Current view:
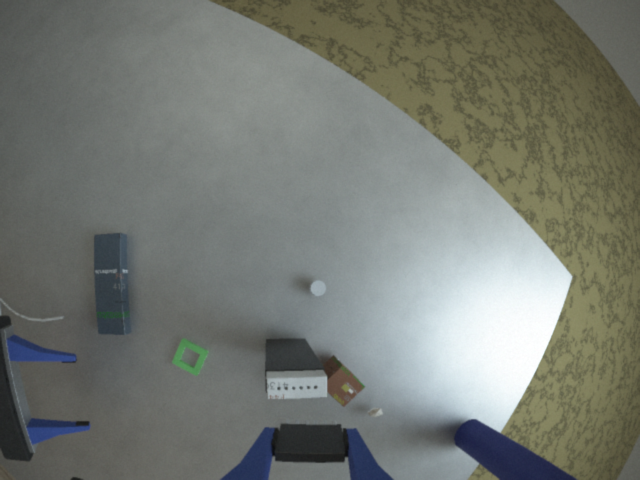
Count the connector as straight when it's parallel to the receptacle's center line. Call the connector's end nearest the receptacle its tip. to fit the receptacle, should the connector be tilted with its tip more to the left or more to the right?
left

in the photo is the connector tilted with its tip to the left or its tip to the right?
right

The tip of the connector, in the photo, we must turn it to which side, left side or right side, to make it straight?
left

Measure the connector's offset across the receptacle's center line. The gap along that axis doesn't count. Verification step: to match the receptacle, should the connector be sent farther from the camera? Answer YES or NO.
NO

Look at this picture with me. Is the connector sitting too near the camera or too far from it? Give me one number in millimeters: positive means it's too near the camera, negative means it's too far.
-4 mm

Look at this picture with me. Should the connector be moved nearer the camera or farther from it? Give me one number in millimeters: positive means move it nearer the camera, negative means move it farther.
+4 mm

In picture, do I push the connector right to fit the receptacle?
No

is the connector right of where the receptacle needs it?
yes

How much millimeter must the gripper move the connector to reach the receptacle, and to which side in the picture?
2 mm to the left

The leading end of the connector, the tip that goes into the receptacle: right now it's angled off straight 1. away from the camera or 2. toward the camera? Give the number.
2

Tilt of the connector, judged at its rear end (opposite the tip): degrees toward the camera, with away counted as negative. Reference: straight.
-2°

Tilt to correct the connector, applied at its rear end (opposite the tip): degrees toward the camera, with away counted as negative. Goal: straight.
2°
